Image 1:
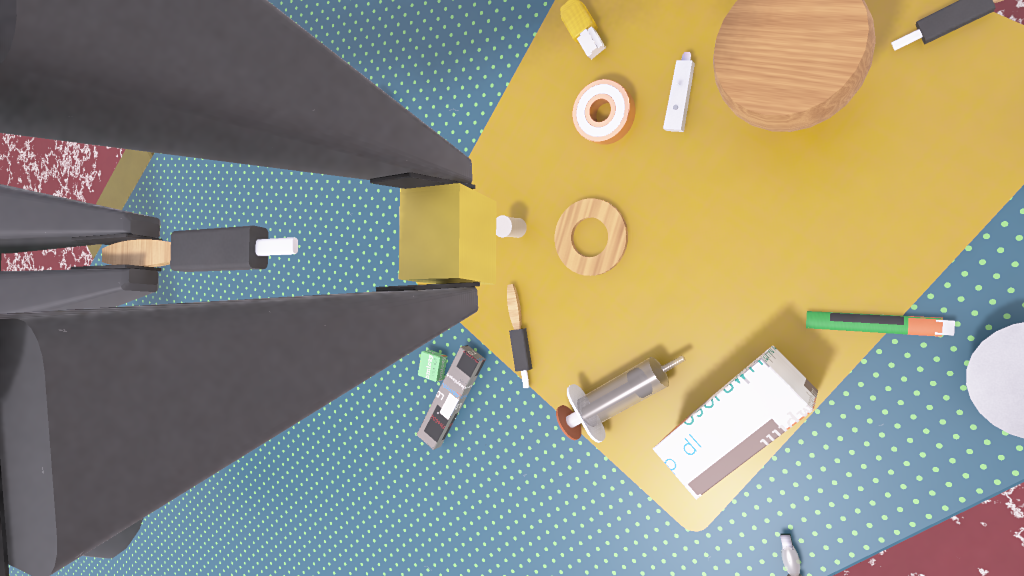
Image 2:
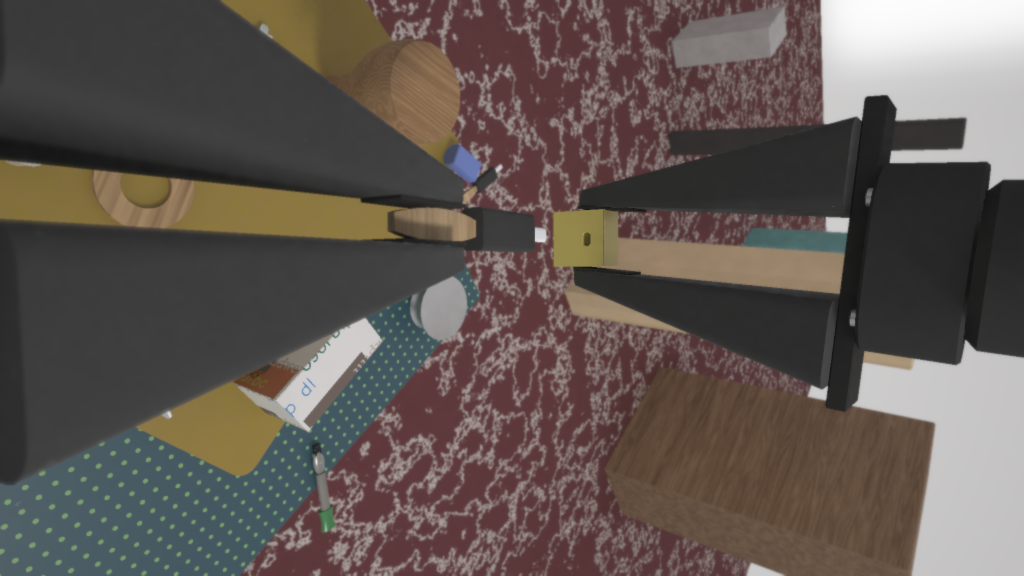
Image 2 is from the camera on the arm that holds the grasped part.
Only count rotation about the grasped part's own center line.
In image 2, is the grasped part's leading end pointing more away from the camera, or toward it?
Away
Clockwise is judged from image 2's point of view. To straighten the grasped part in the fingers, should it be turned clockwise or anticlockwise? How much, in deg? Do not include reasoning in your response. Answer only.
0.0°
